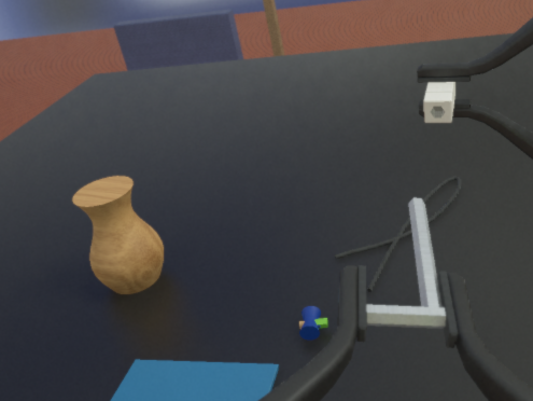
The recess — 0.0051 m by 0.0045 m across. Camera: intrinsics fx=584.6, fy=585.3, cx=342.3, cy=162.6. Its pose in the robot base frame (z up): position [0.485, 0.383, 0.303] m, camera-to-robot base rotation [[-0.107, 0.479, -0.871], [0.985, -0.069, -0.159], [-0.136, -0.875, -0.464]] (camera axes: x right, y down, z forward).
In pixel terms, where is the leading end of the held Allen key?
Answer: [416, 203]
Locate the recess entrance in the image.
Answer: [437, 112]
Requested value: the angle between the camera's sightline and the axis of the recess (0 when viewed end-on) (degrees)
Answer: 27
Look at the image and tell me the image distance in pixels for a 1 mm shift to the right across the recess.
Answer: 2.9
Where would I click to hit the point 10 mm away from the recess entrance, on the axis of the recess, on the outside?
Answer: [435, 125]
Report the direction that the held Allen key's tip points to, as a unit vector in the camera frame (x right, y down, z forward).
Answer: [0.02, -0.53, 0.85]
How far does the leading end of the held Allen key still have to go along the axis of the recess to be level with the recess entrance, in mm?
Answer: 51 mm
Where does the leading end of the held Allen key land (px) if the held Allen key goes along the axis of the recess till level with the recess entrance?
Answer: [432, 118]
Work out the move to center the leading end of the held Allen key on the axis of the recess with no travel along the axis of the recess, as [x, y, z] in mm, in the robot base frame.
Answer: [0.3, 1.8, 2.5]
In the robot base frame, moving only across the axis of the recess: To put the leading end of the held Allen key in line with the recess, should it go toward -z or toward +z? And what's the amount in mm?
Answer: 3 mm +z
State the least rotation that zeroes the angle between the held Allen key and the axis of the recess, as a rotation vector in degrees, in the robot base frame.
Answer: [-1, -2, -11]
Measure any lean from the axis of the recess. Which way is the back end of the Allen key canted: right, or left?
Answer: It's canted right.
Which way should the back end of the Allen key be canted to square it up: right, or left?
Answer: It should be canted left.
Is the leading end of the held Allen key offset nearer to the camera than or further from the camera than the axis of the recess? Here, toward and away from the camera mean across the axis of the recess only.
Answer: Further
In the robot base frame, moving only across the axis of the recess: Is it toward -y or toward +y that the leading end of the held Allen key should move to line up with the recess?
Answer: +y
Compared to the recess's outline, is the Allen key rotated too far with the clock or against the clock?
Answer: with
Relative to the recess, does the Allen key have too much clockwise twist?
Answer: Yes.
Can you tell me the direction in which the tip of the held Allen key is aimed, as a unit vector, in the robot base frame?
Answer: [-0.99, -0.08, 0.07]
